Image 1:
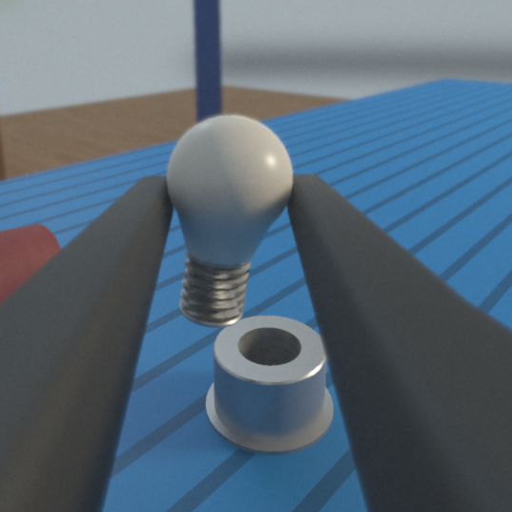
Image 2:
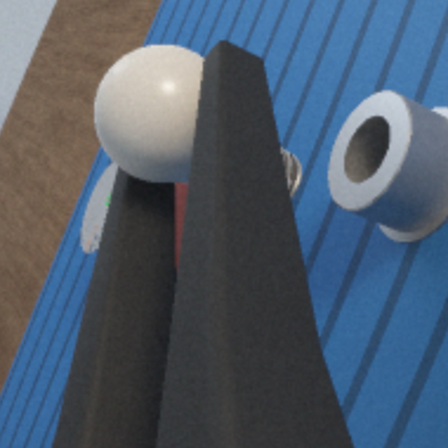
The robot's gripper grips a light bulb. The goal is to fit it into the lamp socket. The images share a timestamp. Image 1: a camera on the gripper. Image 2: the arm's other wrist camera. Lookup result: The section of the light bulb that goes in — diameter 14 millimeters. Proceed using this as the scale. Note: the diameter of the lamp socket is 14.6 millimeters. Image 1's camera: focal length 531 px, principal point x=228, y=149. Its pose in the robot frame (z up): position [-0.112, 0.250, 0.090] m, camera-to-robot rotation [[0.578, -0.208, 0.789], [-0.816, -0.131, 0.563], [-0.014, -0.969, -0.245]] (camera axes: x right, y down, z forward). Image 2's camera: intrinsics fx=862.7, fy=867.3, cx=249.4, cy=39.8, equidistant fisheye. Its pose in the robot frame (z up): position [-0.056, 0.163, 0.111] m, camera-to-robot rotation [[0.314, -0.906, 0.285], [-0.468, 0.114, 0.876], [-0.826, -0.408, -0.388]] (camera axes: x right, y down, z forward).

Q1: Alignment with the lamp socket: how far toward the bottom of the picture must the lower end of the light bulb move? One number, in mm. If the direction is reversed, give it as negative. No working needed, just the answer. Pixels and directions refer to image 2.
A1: -14

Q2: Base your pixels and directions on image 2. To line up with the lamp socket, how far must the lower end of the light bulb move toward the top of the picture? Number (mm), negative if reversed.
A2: +14

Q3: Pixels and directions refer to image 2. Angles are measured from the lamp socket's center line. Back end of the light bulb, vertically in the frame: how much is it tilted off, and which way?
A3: 8°, up

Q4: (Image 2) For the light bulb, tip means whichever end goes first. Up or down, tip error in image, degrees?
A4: Down 8°

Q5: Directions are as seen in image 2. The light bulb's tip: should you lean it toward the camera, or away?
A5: toward

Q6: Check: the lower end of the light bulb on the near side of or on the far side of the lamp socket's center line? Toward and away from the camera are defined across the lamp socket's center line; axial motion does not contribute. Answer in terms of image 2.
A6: far side
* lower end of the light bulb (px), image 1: x=210, y=311
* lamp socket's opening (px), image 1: x=269, y=345
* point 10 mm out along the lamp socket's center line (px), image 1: x=269, y=306
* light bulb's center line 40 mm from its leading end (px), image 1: x=236, y=127
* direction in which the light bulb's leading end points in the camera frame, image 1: [-0.14, 0.97, 0.20]
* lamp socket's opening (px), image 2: x=366, y=149
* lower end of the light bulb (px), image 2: x=279, y=186
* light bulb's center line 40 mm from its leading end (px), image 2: x=118, y=85
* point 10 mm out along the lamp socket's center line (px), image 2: x=327, y=131
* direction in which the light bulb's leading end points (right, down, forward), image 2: [0.73, 0.53, 0.43]
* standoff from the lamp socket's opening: 13 mm
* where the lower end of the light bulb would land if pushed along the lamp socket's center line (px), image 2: x=329, y=207
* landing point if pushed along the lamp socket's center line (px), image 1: x=212, y=363

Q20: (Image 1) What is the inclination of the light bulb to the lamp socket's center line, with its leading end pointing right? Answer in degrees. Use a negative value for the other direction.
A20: -9

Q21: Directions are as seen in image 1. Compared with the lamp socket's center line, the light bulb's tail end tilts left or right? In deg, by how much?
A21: right, 9 deg
